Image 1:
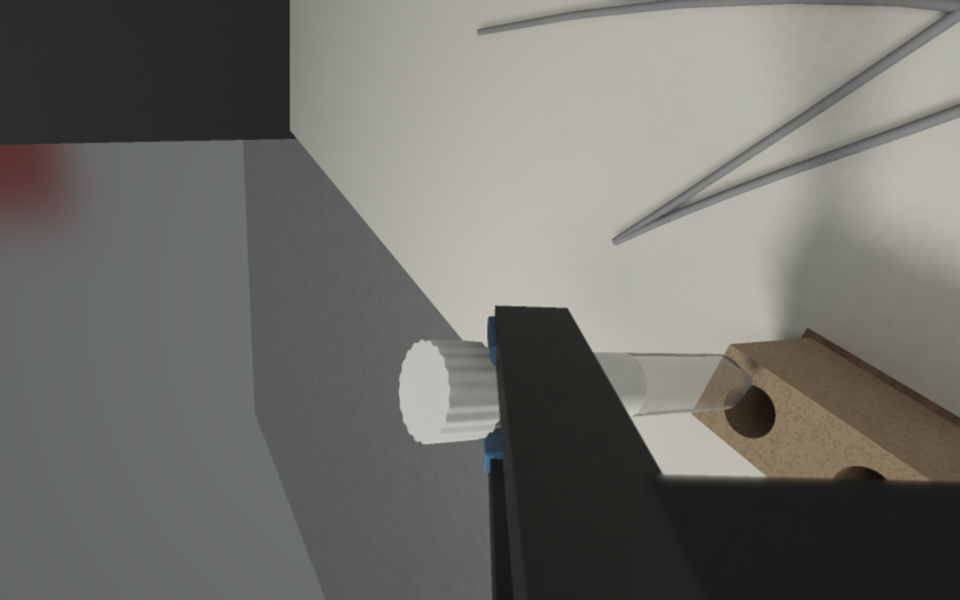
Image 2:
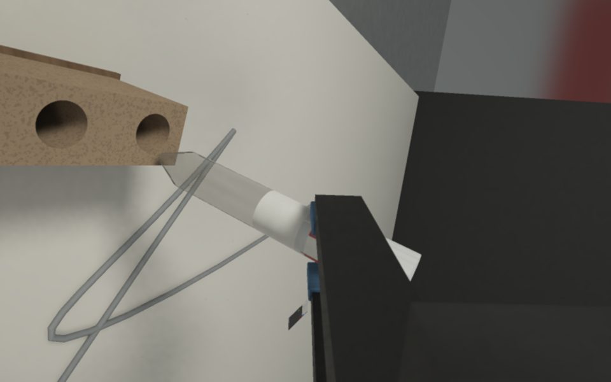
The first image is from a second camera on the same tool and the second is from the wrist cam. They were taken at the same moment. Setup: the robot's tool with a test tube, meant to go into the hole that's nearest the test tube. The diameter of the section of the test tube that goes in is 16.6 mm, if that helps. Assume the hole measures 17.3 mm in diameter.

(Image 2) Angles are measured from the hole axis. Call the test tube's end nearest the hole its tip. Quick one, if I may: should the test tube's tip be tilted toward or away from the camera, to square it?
Away

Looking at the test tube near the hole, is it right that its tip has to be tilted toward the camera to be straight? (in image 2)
No

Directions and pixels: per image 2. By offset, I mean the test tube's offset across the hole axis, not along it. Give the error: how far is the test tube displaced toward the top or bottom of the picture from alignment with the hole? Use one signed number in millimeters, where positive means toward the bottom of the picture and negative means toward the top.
+7.9 mm

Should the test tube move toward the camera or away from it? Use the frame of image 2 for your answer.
toward

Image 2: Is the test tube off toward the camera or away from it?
away

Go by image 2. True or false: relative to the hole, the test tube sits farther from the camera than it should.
True
